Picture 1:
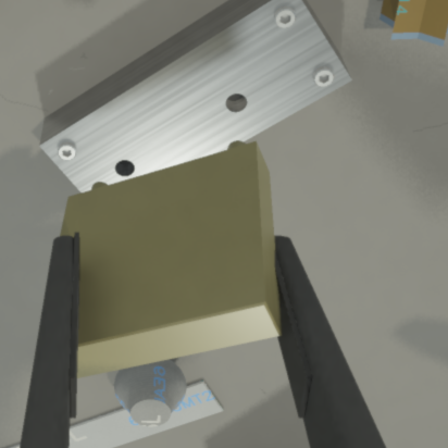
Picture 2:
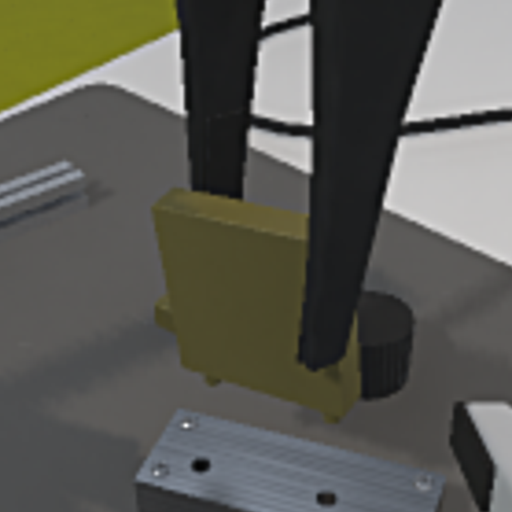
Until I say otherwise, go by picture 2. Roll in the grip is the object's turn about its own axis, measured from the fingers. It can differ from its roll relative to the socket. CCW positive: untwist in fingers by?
-25°

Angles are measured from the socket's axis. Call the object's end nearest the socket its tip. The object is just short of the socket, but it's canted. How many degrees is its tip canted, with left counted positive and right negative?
-6°

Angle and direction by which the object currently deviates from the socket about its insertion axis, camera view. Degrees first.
11° clockwise

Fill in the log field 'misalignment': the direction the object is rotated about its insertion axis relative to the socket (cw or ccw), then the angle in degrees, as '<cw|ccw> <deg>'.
cw 11

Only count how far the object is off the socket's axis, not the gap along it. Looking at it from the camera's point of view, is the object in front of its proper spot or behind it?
behind

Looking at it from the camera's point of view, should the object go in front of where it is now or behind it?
front

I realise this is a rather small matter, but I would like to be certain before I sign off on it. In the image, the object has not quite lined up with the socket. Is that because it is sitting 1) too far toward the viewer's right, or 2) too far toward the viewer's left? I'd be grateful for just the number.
1

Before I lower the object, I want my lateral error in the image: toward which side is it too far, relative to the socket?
The right.

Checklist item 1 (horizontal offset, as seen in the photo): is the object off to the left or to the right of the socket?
Right
